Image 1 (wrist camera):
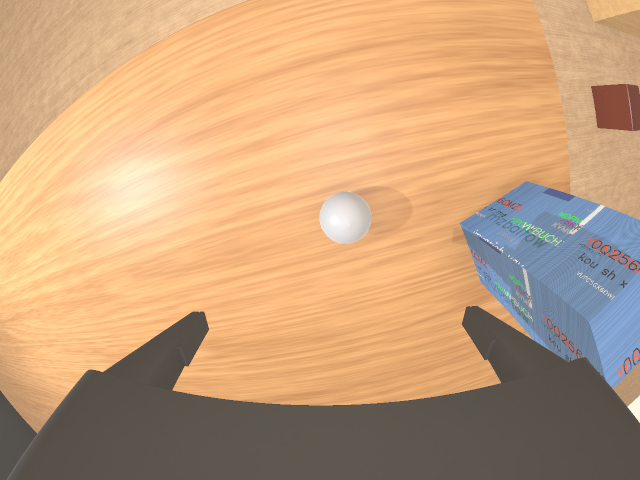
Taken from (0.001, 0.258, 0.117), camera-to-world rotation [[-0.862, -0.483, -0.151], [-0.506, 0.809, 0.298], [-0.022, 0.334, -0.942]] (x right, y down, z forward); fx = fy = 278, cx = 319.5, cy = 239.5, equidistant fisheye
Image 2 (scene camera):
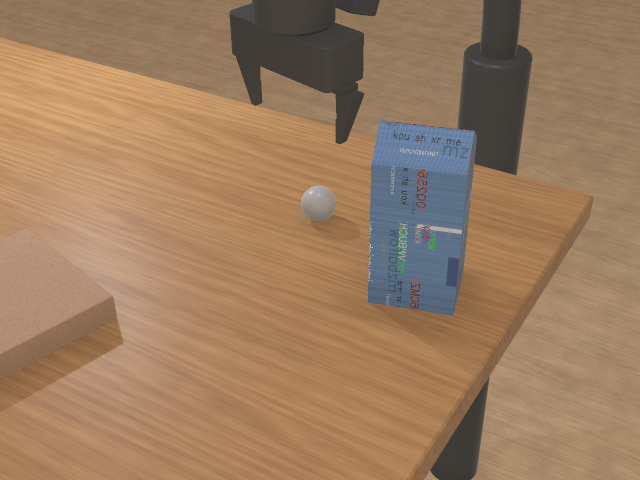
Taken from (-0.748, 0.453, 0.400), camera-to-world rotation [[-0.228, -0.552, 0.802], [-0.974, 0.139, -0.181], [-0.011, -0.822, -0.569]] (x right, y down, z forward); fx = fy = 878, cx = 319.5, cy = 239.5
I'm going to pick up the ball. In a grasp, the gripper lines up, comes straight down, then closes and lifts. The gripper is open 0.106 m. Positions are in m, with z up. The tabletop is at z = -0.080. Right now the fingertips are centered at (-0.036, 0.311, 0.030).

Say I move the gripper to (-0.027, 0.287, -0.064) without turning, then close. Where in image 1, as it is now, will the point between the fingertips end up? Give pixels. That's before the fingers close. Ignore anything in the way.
(340, 204)

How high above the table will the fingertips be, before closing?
0.016 m

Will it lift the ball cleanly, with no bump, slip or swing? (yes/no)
yes

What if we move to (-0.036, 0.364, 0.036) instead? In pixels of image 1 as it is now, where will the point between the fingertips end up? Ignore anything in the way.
(276, 404)
